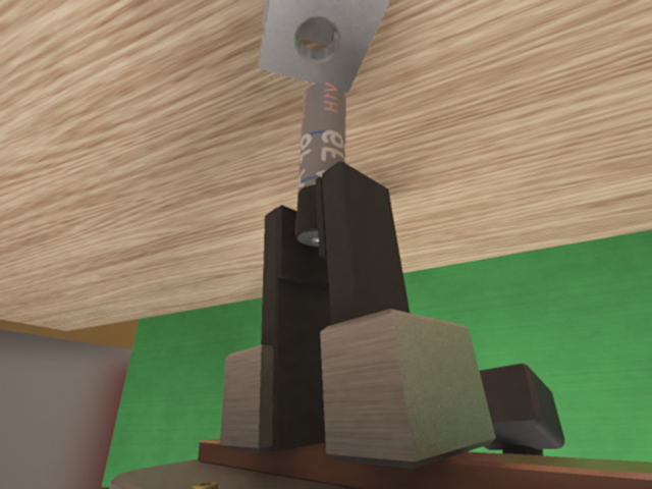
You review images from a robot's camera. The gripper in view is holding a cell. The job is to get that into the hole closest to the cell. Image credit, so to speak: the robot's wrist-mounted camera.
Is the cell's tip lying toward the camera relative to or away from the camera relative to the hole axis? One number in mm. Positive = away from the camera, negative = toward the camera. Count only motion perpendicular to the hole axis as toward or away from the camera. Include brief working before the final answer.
Leading end at [324, 98], hole at [317, 41]
Gap along the axis ≈ 30.1 mm
Pushed straight in, it lands at [321, 43]
Its miss has a component of 2.1 px away from the camera
Scale that way ≈ 2.69 px/mm
Offset = 2.1 / 2.69 = 0.8 mm
So: 0.8
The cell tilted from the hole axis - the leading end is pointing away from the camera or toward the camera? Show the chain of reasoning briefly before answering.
If it were straight, the cell would be seen about 39° from end-on
It's seen about 47° from end-on
Its rear end leans 47 - 39 = 8° away from the camera, so its leading end points toward the camera
So: toward
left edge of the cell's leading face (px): [303, 98]
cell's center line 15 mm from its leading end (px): [323, 136]
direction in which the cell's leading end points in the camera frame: [0.02, -0.95, 0.32]
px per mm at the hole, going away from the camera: 2.7
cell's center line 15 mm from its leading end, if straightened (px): [326, 131]
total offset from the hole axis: 1.7 mm
